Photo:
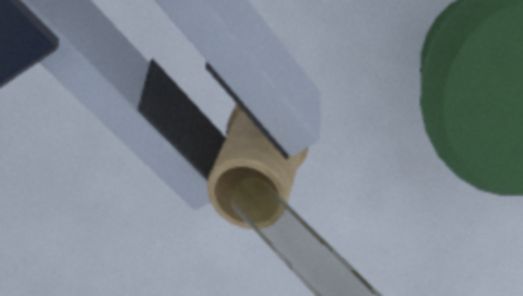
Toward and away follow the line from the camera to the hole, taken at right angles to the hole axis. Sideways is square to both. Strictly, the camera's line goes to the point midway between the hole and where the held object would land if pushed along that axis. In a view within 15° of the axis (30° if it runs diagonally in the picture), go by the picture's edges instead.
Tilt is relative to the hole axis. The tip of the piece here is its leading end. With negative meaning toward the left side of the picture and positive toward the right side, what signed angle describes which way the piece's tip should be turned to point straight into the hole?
+31°
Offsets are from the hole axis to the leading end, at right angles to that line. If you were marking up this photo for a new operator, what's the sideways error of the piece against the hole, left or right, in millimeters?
Right, 1.0 mm
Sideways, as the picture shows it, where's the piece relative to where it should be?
Too far right
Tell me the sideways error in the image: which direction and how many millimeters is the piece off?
Right, 1.0 mm
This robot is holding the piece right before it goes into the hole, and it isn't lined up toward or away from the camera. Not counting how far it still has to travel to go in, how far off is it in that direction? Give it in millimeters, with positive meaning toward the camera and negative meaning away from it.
+2.4 mm
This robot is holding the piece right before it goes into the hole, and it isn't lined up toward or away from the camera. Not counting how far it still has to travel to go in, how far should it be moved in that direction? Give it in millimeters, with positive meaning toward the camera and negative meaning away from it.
-2.4 mm
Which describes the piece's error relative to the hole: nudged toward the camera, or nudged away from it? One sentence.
It's nudged toward the camera.
